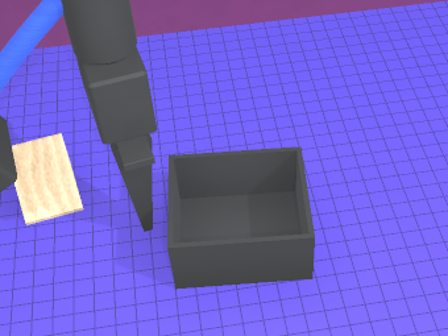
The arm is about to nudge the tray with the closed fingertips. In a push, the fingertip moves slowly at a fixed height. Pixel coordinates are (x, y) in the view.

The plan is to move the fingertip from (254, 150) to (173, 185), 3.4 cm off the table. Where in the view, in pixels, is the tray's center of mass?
(240, 221)

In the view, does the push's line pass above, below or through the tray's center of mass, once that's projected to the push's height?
Above it

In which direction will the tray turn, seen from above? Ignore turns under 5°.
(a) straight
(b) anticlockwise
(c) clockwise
b
